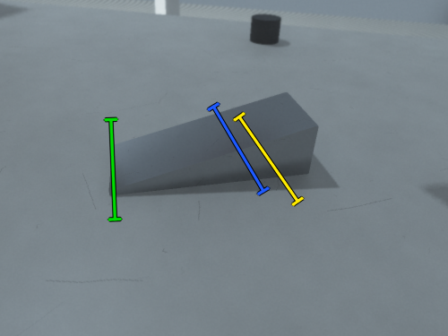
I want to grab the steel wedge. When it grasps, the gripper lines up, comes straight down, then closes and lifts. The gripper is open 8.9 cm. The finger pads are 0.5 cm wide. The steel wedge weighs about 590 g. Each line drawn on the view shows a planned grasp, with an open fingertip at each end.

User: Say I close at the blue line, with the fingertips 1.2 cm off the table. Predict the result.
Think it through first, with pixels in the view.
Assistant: Open fingertips: (213, 106) and (263, 190)
Way in: clear.
The fingers overlap it by 1.0 cm from their tips.
Width at the pads: 4.2 cm
Once gripped, the pads press on it head-on.
Weight: about 590 g
Center of mass: (232, 143), 0.1 cm horizontally from the middle of where it's gripped
The pads can hold that.
Answer: It's held firmly, and lifts cleanly.
